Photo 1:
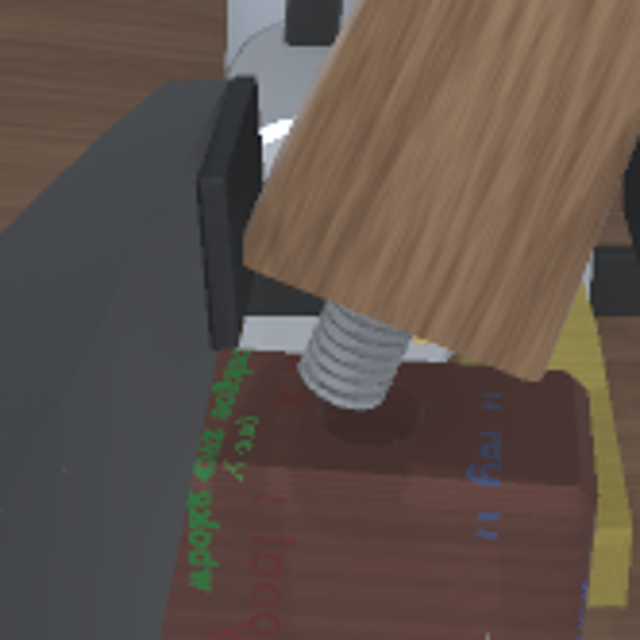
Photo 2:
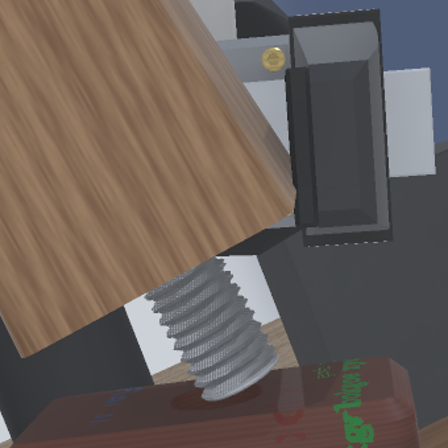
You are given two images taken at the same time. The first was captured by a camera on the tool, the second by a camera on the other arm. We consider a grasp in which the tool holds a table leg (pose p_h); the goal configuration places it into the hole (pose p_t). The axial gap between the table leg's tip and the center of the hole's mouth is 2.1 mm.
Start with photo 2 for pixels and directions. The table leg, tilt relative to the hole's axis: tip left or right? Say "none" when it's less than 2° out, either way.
Right
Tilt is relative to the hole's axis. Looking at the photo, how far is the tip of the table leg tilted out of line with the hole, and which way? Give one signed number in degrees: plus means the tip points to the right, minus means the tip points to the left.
20°
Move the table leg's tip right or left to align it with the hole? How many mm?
3.2 mm left
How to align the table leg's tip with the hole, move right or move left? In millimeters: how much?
3.2 mm left
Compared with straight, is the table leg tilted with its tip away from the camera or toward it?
It's tilted with its tip away from the camera.
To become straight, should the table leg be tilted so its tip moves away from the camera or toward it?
It should be tilted so its tip moves toward the camera.
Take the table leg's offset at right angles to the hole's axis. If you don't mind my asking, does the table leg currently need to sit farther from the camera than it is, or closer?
farther
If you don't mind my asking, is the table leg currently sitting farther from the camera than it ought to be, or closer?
closer
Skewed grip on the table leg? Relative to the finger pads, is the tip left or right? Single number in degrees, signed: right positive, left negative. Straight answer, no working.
25
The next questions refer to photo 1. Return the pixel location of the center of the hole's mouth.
[371, 412]
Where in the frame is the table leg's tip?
[340, 382]
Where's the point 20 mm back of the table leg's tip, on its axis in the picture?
[415, 219]
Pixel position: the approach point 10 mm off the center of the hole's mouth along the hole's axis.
[375, 328]
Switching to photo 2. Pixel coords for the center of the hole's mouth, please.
[216, 396]
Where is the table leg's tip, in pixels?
[242, 378]
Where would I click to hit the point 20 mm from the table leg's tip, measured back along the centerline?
[152, 223]
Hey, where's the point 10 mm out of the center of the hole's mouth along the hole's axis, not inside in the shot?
[202, 310]
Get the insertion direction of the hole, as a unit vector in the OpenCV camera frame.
[0.16, 0.98, 0.12]
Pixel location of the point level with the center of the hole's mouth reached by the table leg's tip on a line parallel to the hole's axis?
[245, 396]
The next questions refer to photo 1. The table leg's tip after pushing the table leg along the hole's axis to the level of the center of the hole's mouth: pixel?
[339, 399]
